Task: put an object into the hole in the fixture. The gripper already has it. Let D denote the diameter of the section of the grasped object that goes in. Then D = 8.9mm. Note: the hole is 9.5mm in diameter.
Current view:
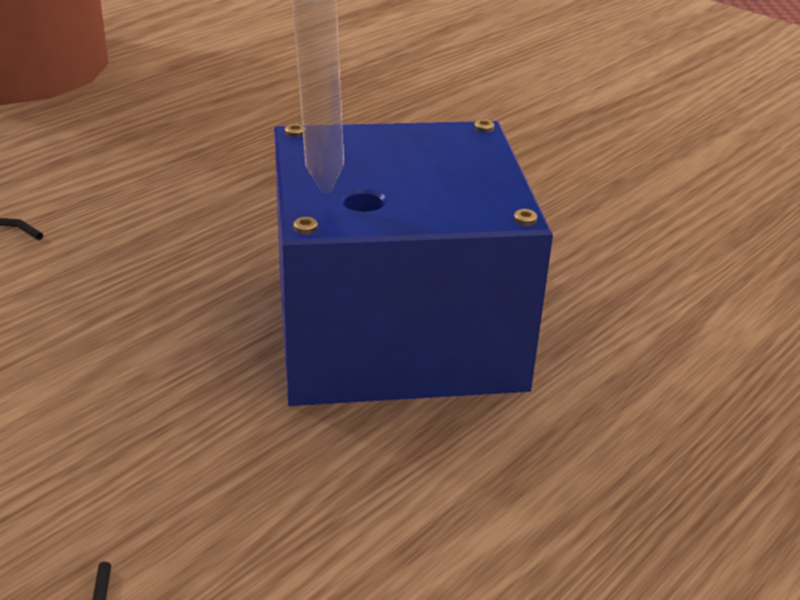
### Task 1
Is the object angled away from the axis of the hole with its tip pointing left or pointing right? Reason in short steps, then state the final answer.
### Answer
Tip at (326,191)
30 mm back along its center line: (319,80)
If it were straight, that would be at (325,71)
The difference has a component of 5.8 px left
At about 4.61 px/mm, that's 5.8 / 4.61 = 1.3 mm
Its upper end leans asin(1.3 / 30) = 2° that way, so its tip points right
=> Right

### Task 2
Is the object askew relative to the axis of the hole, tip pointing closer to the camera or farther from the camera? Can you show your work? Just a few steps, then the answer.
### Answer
Tip at (326,191)
30 mm back along its center line: (319,80)
If it were straight, that would be at (325,71)
The difference has a component of 8.2 px closer to the camera
At about 1.82 px/mm, that's 8.2 / 1.82 = 4.5 mm
Its upper end leans asin(4.5 / 30) = 9° that way, so its tip points farther from the camera
=> Farther

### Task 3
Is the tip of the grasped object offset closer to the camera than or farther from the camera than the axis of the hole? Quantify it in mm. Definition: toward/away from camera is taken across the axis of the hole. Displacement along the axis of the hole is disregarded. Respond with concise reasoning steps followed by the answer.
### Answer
Tip at (326,191), hole at (363,200)
Gap along the axis ≈ 3.4 mm
Pushed straight in, it lands at (326,203)
Its miss has a component of 4.1 px closer to the camera
Scale that way ≈ 2.08 px/mm
Offset = 4.1 / 2.08 = 2.0 mm
=> 2.0 mm closer
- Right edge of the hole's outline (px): (383,200)
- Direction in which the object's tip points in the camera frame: [0.00, 0.73, 0.69]
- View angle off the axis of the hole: 60 degrees
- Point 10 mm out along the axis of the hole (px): (364,162)
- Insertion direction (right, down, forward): [-0.04, 0.82, 0.57]
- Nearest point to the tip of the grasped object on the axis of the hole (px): (363,187)
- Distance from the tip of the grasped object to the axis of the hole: 9.0 mm
